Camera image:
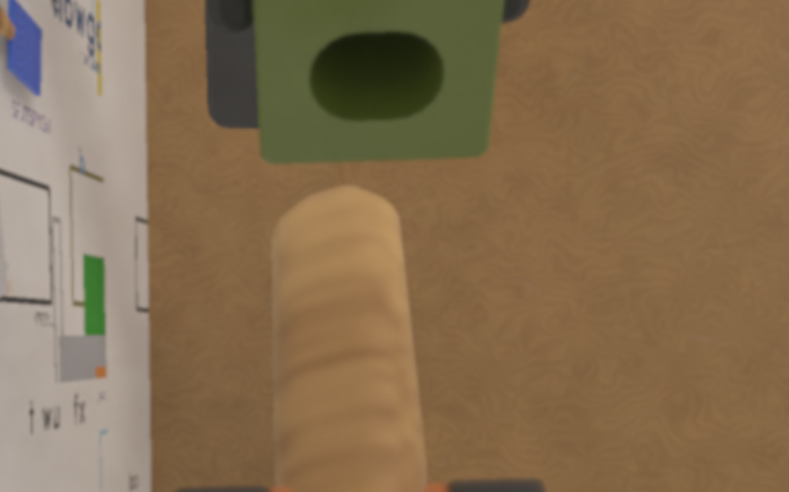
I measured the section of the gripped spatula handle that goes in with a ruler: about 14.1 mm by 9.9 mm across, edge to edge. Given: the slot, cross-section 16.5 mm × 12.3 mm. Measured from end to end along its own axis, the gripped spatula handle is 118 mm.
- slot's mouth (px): (376, 77)
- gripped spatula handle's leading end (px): (334, 211)
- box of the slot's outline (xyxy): [309, 31, 443, 120]
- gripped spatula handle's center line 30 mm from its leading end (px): (346, 402)
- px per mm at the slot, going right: 8.3
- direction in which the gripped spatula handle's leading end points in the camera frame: [0.00, -0.75, 0.66]
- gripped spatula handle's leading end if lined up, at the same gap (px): (389, 199)
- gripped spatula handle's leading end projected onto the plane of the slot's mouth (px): (327, 88)
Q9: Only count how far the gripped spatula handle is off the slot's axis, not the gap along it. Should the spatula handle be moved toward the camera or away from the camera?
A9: toward the camera
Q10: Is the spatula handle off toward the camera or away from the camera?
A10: away from the camera
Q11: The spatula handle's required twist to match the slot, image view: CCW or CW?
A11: CW
